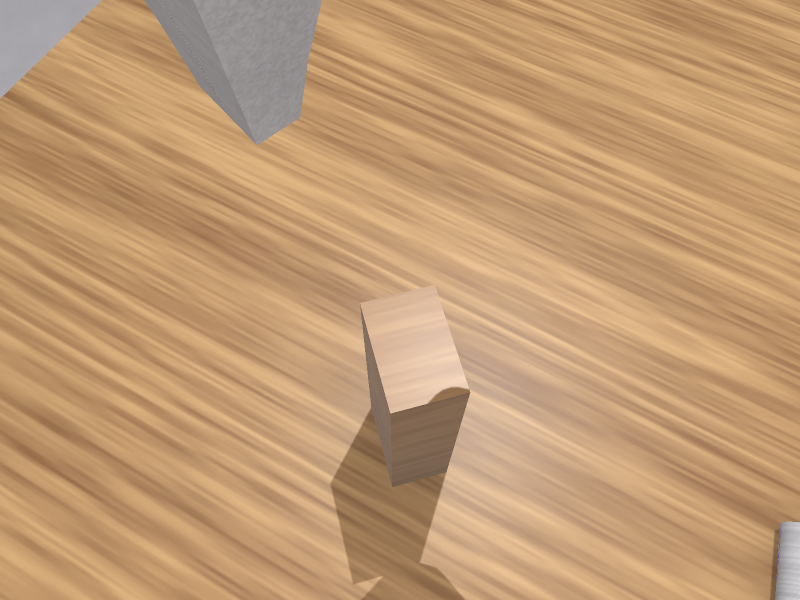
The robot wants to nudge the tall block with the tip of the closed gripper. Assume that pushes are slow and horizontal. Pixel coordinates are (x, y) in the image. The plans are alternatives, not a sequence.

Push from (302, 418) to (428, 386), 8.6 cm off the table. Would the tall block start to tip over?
Yes.

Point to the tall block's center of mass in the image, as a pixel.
(410, 401)

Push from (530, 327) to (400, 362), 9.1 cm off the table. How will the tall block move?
It starts to tip over.
